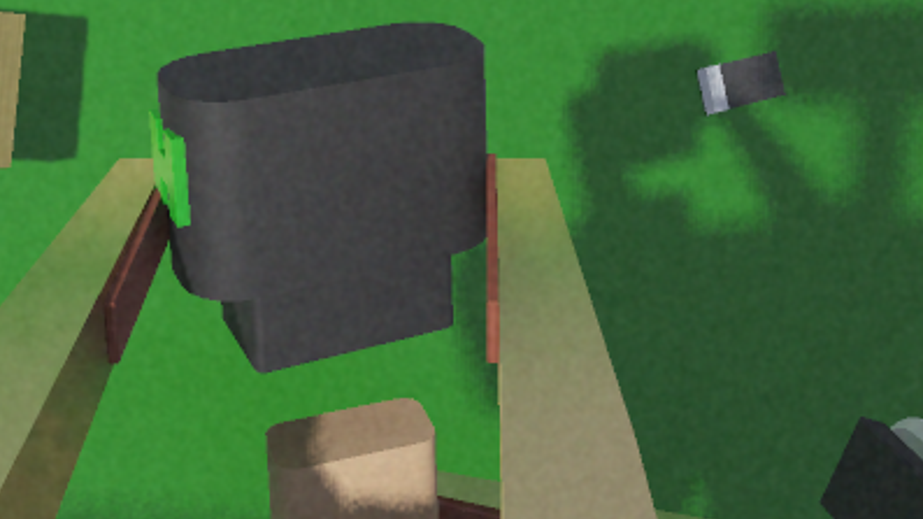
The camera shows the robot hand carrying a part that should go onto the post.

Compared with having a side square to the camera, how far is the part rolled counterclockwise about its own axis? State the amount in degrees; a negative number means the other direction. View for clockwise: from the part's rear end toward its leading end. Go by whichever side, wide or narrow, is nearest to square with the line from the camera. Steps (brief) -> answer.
Across its leading end, its midline runs from (238, 346) to (431, 300)
Square to the camera, that would run from (234, 330) to (438, 314)
So it's rolled about 18° counterclockwise
Answer: 18

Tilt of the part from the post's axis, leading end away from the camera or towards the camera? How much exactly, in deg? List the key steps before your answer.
If it were straight, the part would be seen about 62° from end-on
It's seen about 62° from end-on
Its rear end leans 62 - 62 = 0°
Answer: 0°

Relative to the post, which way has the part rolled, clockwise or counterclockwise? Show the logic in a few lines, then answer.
Across its leading end, its midline runs from (238, 346) to (431, 300)
Matched to the post, that would run from (235, 341) to (434, 304)
So it's rolled about 6° counterclockwise
Answer: Counterclockwise

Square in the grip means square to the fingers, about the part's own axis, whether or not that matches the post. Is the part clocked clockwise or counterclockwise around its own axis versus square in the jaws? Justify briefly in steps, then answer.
Across its leading end, its midline runs from (238, 346) to (431, 300)
Square in the fingers, that would run from (235, 324) to (439, 320)
So it's rolled about 25° counterclockwise
Answer: Counterclockwise

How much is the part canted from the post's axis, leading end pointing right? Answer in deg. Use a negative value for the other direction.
0

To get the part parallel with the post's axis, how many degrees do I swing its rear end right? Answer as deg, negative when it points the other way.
0

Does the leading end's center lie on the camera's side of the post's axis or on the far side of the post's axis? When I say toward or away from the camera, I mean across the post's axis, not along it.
Far side

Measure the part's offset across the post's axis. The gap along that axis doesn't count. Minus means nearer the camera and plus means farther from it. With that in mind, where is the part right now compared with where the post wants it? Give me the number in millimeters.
+3.9 mm
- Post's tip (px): (350, 432)
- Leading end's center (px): (337, 322)
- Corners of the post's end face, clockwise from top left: (261, 426), (415, 395), (440, 438), (279, 473)
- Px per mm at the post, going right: 9.7
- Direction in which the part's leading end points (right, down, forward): [0.02, 0.97, 0.25]
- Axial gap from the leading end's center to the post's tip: 10.6 mm
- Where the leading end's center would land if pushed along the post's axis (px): (341, 412)
